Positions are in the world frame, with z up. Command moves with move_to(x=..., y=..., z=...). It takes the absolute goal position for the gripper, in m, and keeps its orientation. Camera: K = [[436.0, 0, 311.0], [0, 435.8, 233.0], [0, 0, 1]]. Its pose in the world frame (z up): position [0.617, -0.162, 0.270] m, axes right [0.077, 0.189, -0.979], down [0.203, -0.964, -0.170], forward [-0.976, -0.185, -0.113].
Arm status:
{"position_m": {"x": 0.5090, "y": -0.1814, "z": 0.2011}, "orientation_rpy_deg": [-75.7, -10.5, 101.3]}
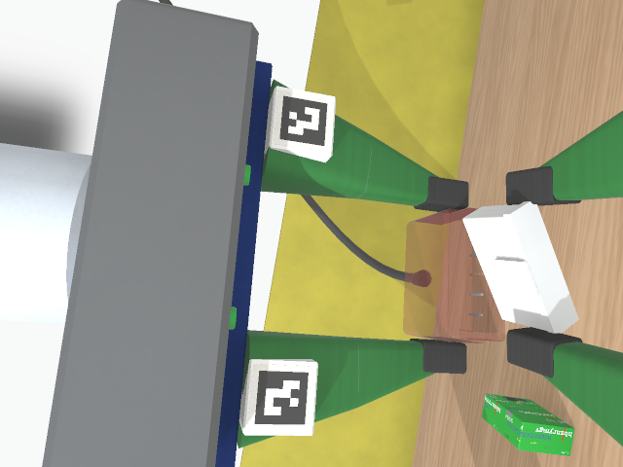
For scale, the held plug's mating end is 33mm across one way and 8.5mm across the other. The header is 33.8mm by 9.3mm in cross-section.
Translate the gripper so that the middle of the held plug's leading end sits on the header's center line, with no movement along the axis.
move_to(x=0.5100, y=-0.1839, z=0.2011)
